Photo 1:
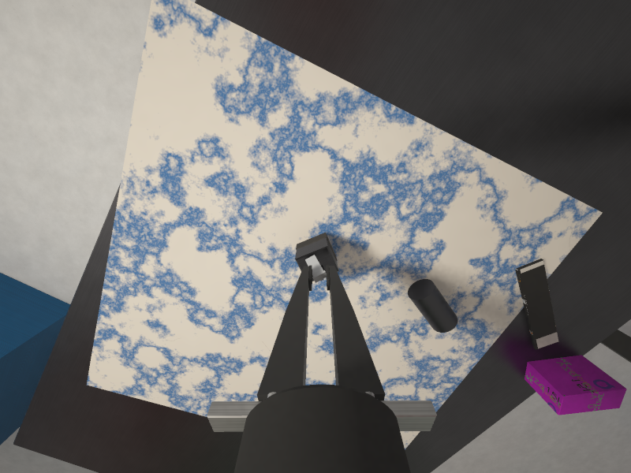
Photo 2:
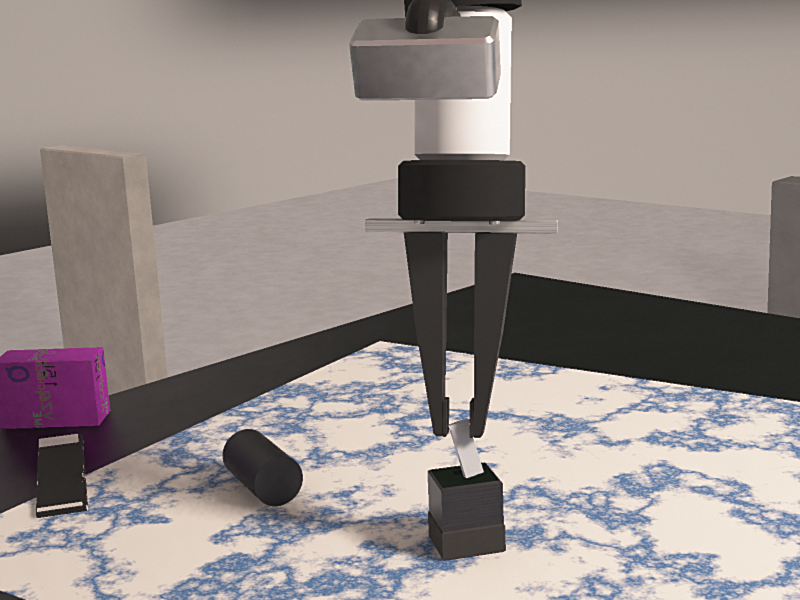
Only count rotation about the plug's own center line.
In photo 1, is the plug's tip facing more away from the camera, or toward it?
away
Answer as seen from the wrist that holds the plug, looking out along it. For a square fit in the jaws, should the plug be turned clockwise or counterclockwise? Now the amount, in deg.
clockwise, 21°
